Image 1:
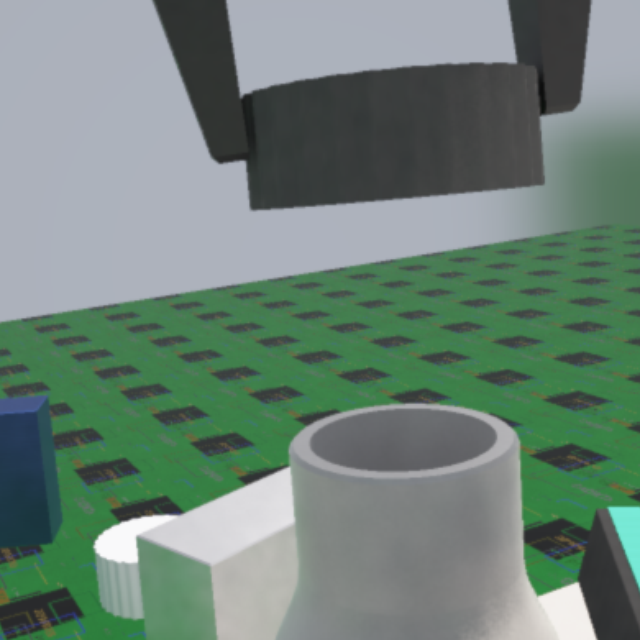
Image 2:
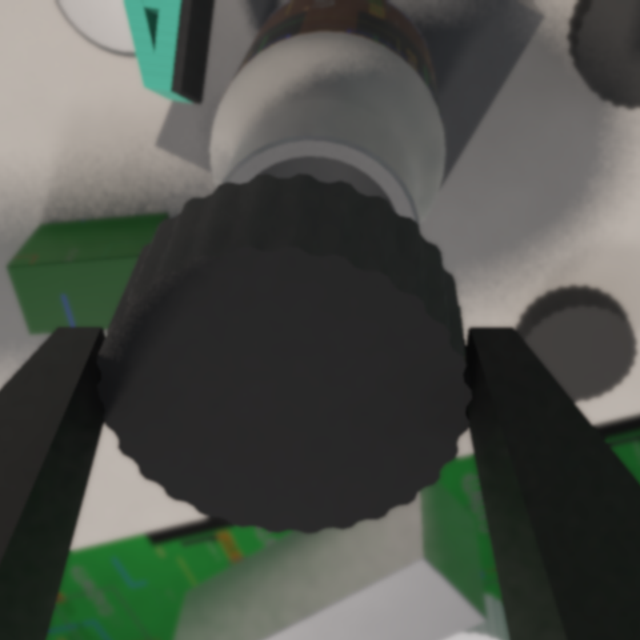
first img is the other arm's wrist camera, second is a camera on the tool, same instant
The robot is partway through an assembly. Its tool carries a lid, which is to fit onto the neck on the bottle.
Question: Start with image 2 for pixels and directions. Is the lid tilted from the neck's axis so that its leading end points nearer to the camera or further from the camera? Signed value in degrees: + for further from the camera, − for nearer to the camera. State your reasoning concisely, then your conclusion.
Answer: Leading end at (293, 325)
10 mm back along its center line: (286, 379)
If it were straight, that would be at (285, 373)
The difference has a component of 6.5 px further from the camera
At about 7.64 px/mm, that's 6.5 / 7.64 = 0.9 mm
Its back end leans asin(0.9 / 10) = 5° that way, so its leading end points nearer to the camera
Final answer: -5

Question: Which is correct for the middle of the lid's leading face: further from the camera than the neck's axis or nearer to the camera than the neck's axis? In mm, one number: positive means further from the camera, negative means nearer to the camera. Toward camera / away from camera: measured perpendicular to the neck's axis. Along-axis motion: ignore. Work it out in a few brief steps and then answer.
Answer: Image 2: leading end at (293, 325), neck at (313, 240)
Image 1: leading end at (395, 197), neck at (402, 437)
Let g be the gap along the axis, d the offset away from image 2's camera, and s the offset to the right in image 2
s ≈ -0.7 mm
In image 2 it looks 10.2 mm out along the axis: 0.43 g + 0.9 d + 0.01 s = 10.2
In image 1 it looks 31.5 mm out along the axis: 0.94 g + 0.33 d - 0.02 s = 31.5
Solving: g = 35.5 mm, d = -5.6 mm
Final answer: -5.6

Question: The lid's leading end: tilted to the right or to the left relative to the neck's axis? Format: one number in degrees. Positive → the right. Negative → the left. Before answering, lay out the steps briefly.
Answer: Leading end at (293, 325)
10 mm back along its center line: (286, 379)
If it were straight, that would be at (285, 373)
The difference has a component of 1.7 px to the right
At about 9.26 px/mm, that's 1.7 / 9.26 = 0.2 mm
Its back end leans asin(0.2 / 10) = 1° that way, so its leading end points to the left
Final answer: -1
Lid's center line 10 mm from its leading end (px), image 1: (389, 122)
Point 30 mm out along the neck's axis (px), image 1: (389, 231)
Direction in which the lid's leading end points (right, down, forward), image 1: [0.09, 0.99, 0.07]
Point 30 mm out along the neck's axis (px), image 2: (297, 341)
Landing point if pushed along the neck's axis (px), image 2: (314, 207)
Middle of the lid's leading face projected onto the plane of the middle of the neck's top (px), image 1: (410, 449)
